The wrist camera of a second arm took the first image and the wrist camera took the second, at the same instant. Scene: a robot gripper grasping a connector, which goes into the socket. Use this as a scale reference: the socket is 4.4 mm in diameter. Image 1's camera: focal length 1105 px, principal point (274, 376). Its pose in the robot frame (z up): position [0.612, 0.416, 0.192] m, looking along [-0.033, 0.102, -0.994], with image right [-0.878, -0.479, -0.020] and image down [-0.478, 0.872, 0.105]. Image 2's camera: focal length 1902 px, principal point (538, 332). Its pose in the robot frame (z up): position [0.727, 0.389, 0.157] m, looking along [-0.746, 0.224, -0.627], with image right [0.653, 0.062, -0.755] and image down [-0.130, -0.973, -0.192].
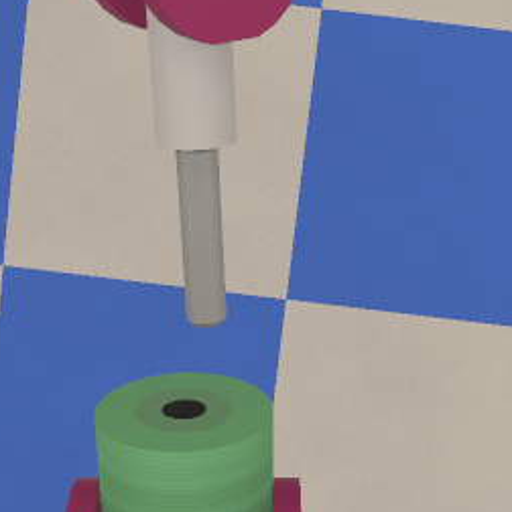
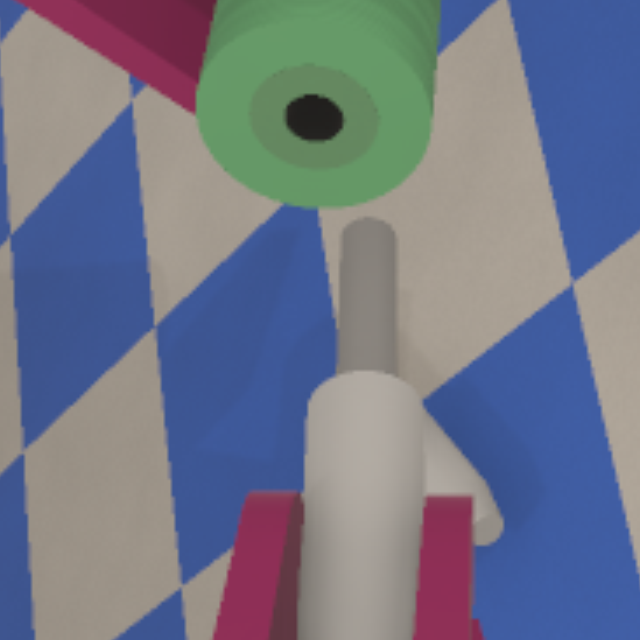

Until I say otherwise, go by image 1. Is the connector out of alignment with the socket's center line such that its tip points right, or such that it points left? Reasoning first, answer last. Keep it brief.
Tip at (207, 322)
20 mm back along its center line: (195, 121)
If it were straight, that would be at (201, 122)
The difference has a component of 6.1 px left
At about 10.8 px/mm, that's 6.1 / 10.8 = 0.6 mm
Its rear end leans asin(0.6 / 20) = 2° that way, so its tip points right
=> right
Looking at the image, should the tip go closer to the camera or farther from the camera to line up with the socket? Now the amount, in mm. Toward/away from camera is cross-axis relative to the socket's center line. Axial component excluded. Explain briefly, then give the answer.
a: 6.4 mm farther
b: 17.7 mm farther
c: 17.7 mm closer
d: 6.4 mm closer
Image 1: tip at (207, 322), socket at (184, 409)
Image 2: tip at (368, 233), socket at (314, 118)
Let g be the gap along the axis, d the offset away from image 1's camera, and s the offset to the right in image 1
s ≈ 2.5 mm
In image 1 it looks 8.6 mm out along the axis: 0.89 g + 0.45 d - 0.01 s = 8.6
In image 2 it looks 5.1 mm across the axis (right is positive): 0.94 d - 0.35 s = 5.1
Solving: g = 6.5 mm, d = 6.4 mm
=> d
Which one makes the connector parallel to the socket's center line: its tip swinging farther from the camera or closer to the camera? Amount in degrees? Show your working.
If it were straight, the connector would be seen about 68° from end-on
It's seen about 71° from end-on
Its rear end leans 71 - 68 = 3° farther from the camera, so its tip points closer to the camera
=> farther, 3°
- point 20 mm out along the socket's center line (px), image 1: (176, 210)
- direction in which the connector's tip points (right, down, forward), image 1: [0.03, 0.93, 0.38]
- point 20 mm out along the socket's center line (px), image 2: (286, 304)
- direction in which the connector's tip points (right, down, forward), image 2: [-0.05, -0.69, 0.72]
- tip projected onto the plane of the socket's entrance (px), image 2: (374, 177)
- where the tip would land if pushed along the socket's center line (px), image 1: (208, 381)
